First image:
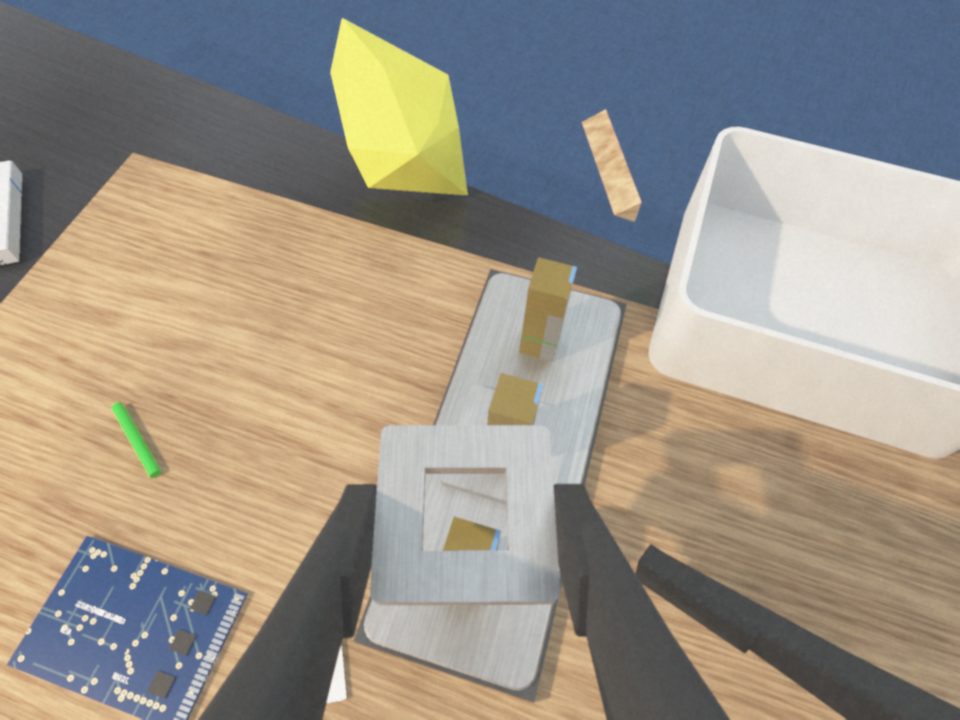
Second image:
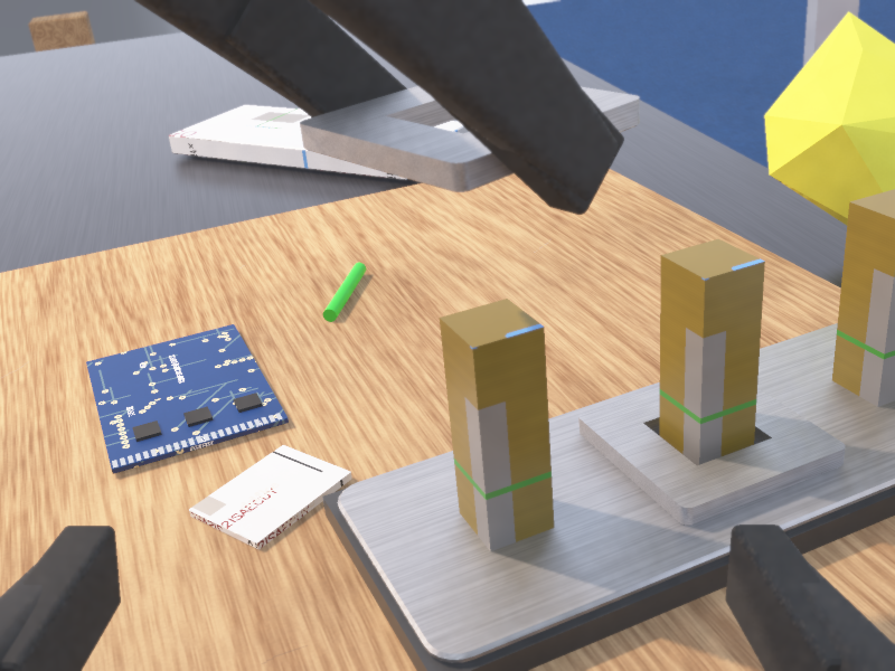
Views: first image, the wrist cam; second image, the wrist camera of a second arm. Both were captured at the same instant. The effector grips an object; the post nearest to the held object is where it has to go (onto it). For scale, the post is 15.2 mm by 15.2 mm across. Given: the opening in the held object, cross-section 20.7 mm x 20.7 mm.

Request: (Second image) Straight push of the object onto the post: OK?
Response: Not yet. Twist the object 17 deg clockwise, as seen from its rear end. Then guide it straight on.
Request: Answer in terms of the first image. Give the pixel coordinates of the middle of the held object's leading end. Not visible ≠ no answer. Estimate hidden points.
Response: (465, 513)
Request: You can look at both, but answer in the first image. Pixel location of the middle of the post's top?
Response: (470, 547)
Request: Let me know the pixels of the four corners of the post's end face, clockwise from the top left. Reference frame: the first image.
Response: (453, 515), (501, 530), (487, 580), (437, 564)
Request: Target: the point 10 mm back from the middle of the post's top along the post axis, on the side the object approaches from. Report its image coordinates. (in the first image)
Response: (470, 538)
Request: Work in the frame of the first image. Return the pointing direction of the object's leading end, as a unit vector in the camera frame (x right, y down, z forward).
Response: [-0.02, 0.49, 0.87]
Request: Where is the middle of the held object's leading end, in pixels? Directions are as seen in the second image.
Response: (469, 136)
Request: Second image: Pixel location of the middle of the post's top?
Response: (490, 322)
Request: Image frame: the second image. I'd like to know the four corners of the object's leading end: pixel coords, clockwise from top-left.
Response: (298, 148), (474, 92), (644, 123), (461, 195)
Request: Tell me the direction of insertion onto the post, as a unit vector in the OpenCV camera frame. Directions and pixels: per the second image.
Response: [0.09, 0.89, 0.46]
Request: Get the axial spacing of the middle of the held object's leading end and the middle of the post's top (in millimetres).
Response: 36.9
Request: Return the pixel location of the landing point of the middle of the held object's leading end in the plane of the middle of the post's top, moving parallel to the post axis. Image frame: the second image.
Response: (484, 320)
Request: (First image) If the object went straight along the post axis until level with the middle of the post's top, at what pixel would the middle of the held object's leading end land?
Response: (465, 548)
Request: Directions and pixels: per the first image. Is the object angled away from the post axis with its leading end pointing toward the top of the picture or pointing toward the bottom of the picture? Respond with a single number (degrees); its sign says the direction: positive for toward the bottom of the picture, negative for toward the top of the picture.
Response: 0
